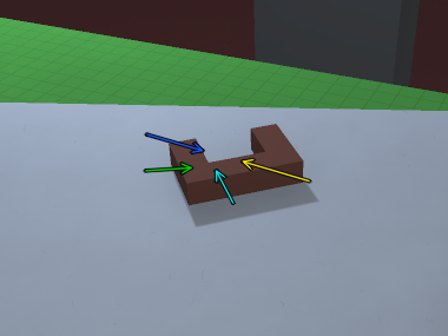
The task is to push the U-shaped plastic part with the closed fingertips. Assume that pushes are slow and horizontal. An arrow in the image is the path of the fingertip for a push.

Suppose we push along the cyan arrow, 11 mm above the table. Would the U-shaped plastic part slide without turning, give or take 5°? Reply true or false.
false
